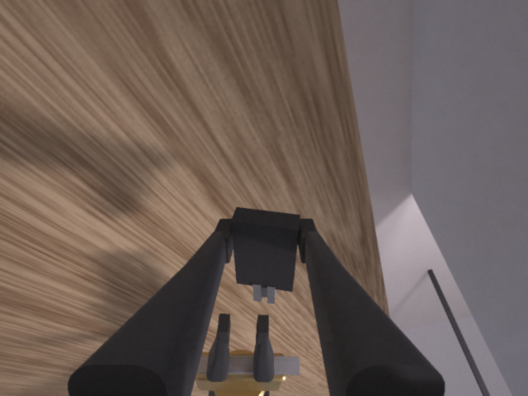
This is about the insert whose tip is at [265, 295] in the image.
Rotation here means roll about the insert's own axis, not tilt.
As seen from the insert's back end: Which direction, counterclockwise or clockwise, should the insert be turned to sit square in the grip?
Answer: Counterclockwise
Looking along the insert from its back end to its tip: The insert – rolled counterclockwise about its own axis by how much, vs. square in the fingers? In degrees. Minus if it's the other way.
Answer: -10
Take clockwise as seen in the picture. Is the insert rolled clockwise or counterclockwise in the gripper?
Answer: Clockwise
